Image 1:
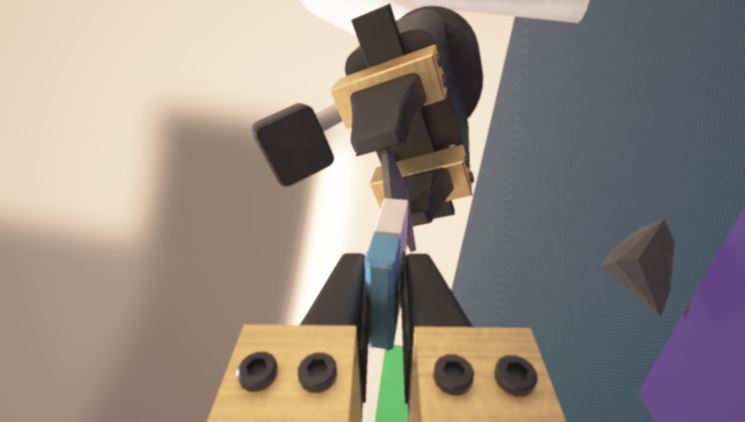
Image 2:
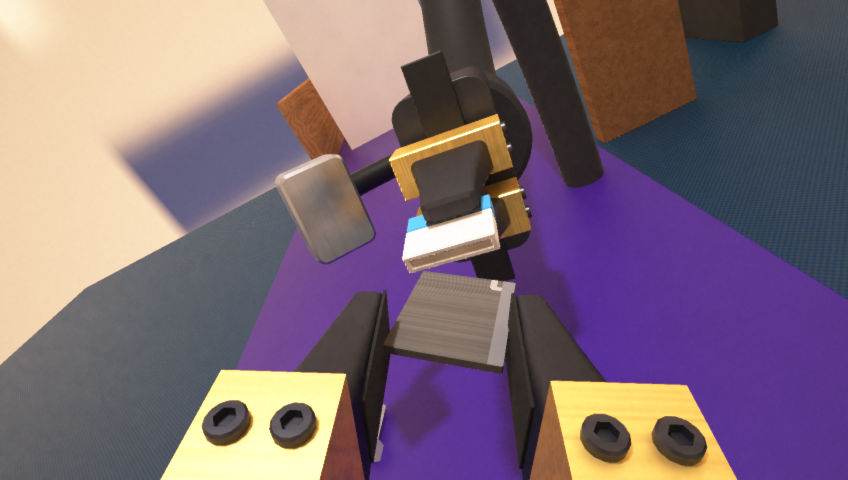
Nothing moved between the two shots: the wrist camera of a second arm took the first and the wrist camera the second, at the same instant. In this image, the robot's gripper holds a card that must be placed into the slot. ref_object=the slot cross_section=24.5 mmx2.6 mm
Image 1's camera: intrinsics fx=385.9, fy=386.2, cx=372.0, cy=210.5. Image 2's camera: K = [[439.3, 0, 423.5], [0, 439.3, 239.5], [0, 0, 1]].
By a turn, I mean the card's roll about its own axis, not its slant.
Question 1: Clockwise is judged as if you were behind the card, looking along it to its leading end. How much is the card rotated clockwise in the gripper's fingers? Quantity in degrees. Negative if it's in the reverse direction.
0.9
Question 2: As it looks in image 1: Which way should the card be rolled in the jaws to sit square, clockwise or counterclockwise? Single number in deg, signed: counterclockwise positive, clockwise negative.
-0.9
